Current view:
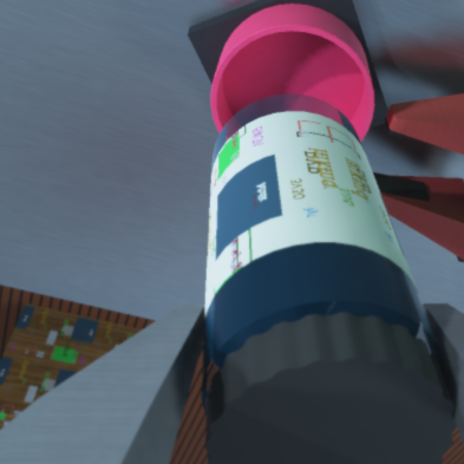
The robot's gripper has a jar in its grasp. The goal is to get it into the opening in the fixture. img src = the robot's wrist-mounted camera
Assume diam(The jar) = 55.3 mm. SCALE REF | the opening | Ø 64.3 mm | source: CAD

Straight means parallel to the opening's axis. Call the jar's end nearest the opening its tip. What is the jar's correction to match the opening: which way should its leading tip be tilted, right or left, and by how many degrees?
Right, 6 degrees
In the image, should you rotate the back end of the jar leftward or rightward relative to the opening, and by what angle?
Leftward, 6°
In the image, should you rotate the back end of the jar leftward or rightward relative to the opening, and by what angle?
Leftward, 6°
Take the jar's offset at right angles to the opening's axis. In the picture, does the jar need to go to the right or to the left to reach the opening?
It needs to go to the right.
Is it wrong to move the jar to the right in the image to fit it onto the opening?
No
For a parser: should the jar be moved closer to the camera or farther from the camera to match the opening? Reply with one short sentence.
It should be moved closer to the camera.
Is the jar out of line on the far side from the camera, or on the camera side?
On the far side from the camera, 4 mm.
